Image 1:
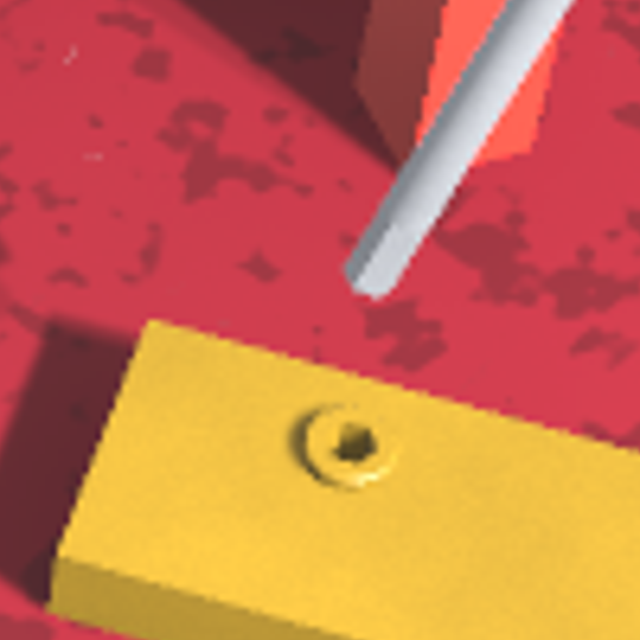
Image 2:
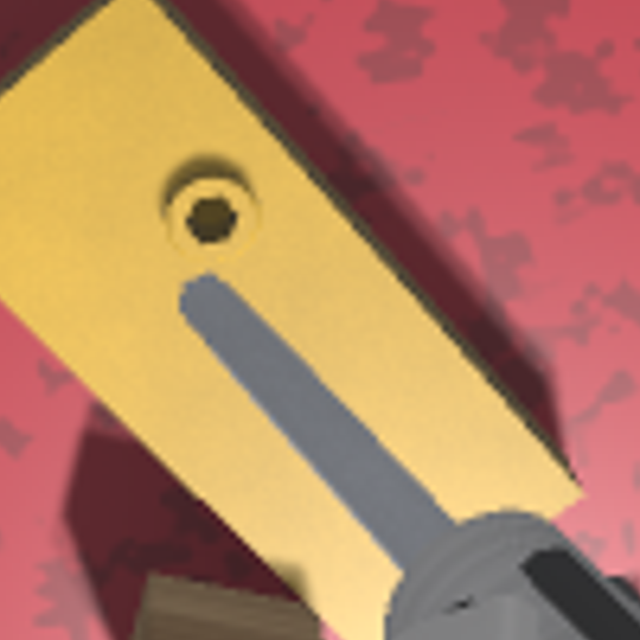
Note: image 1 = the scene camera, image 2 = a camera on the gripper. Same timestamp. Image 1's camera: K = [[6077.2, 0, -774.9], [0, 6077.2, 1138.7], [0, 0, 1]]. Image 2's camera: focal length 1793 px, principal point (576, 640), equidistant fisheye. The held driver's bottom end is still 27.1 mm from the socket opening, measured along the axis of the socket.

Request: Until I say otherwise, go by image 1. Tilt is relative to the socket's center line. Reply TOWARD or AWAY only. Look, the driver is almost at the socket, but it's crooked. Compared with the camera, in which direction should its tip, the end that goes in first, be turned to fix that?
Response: AWAY
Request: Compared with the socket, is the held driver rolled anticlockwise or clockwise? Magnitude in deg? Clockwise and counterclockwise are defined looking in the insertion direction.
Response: Can't tell exactly from this view: somewhere between 17 degrees clockwise and 13 degrees anticlockwise. A closer look or another angle would help.
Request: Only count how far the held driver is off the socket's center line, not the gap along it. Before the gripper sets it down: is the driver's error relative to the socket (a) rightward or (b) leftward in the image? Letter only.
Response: b
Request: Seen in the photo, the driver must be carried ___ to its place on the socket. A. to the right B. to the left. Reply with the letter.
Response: A
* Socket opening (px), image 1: (350, 442)
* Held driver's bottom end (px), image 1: (365, 281)
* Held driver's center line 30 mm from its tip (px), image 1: (491, 77)
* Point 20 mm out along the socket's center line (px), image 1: (375, 325)
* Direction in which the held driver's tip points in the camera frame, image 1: [-0.29, 0.60, 0.74]
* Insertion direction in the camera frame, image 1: [0.02, 0.54, 0.84]
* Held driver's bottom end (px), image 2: (202, 296)
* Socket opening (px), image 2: (212, 220)
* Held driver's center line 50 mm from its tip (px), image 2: (430, 549)
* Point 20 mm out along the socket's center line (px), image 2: (217, 282)
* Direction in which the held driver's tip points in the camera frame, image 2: [-0.51, -0.53, 0.67]
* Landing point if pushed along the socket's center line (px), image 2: (197, 210)
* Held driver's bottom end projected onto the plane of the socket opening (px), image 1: (331, 440)
